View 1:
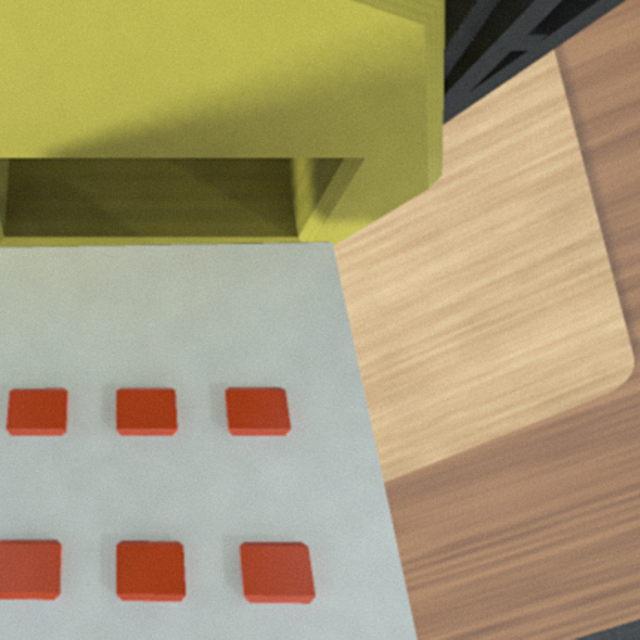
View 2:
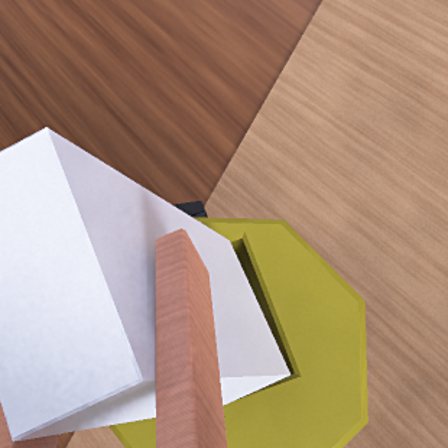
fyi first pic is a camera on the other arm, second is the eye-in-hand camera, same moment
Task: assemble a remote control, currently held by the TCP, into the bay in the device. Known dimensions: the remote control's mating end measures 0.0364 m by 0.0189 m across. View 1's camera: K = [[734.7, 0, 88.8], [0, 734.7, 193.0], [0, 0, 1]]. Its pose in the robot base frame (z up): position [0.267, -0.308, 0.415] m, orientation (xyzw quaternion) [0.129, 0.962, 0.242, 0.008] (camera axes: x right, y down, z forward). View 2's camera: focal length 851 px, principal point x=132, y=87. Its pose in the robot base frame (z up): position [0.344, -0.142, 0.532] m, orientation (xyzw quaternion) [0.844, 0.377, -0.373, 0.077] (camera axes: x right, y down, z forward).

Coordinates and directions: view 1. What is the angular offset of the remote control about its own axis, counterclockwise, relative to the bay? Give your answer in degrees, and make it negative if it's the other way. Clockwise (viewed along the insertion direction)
3.7
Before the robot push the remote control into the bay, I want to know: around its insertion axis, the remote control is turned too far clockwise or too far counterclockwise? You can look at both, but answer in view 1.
Too far counterclockwise
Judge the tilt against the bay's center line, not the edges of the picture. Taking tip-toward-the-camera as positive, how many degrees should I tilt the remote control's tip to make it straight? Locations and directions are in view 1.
8.2 degrees
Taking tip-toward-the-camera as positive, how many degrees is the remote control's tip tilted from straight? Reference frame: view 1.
-8.2 degrees
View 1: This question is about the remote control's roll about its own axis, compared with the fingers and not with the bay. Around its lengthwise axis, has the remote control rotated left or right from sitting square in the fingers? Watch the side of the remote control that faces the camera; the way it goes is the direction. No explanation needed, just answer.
left
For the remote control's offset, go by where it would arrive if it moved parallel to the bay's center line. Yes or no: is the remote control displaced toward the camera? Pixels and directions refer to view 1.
Yes
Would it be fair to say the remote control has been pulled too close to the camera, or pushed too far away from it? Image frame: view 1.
pulled
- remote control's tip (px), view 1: x=142, y=290
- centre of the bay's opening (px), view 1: x=158, y=209
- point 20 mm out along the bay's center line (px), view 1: x=167, y=381
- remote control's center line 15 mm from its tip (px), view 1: x=145, y=427
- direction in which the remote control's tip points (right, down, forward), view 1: [0.02, -0.80, 0.60]
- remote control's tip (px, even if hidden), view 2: x=226, y=321
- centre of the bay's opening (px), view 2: x=231, y=315
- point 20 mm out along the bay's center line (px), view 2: x=224, y=305
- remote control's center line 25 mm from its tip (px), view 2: x=202, y=315
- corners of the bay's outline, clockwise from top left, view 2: x=173, y=262, x=241, y=237, x=294, y=373, x=220, y=399
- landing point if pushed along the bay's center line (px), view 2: x=230, y=325
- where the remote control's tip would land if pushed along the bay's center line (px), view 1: x=139, y=204
